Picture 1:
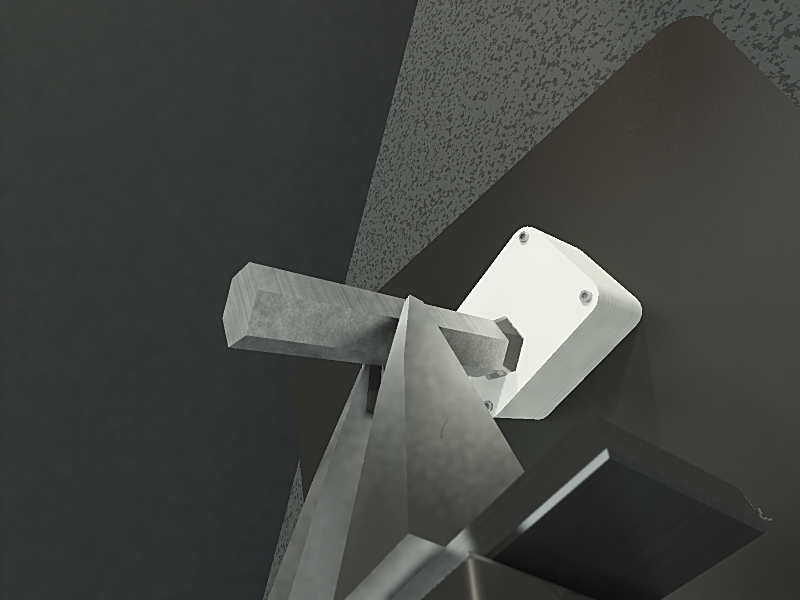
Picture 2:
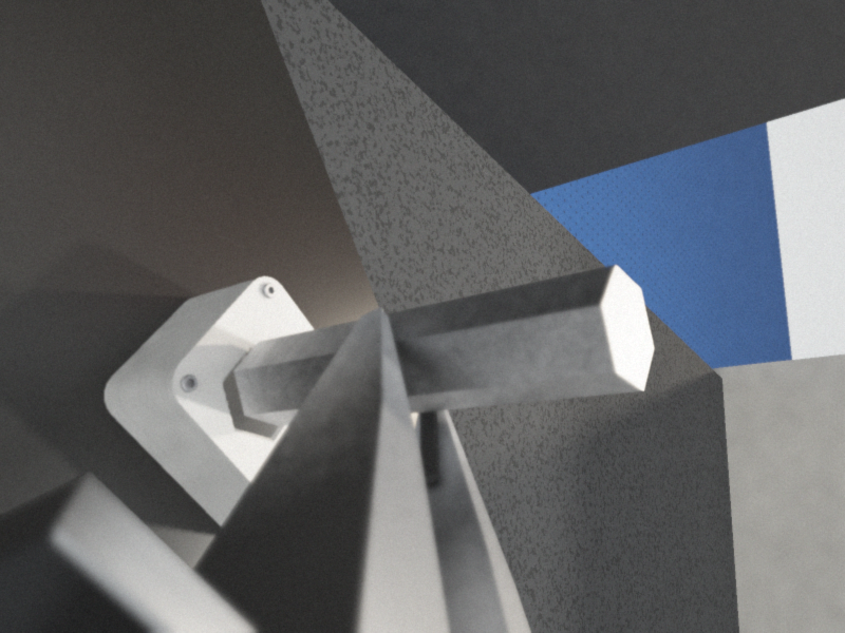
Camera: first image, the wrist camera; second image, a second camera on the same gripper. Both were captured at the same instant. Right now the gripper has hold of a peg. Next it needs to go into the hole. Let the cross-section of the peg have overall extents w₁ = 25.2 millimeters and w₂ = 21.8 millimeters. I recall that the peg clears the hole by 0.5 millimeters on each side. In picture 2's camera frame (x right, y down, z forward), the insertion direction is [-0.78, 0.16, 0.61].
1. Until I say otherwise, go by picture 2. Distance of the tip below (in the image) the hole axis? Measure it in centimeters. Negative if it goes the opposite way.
-0.28

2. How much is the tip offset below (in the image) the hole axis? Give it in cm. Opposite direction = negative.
-0.28

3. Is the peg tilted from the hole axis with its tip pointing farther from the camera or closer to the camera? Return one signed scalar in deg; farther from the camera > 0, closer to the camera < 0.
0.0

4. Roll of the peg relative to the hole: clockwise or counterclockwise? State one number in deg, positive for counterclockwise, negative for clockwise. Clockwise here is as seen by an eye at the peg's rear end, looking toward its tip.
-0.4

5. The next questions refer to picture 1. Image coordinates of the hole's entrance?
x=497, y=348

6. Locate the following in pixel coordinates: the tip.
x=485, y=348

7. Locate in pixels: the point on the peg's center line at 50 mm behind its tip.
x=394, y=332

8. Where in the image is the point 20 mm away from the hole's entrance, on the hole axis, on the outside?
x=464, y=342

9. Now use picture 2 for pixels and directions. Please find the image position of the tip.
x=268, y=383

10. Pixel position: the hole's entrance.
x=261, y=394

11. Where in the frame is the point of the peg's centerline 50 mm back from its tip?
x=402, y=363

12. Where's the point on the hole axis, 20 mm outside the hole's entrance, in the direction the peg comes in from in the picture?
x=309, y=387

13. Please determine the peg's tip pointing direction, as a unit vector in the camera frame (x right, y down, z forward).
[-0.78, 0.16, 0.61]

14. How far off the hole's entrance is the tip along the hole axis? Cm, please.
0.43 cm

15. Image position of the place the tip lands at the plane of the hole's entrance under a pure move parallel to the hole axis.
x=259, y=385

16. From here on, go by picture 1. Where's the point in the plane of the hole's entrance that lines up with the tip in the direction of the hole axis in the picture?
x=491, y=350
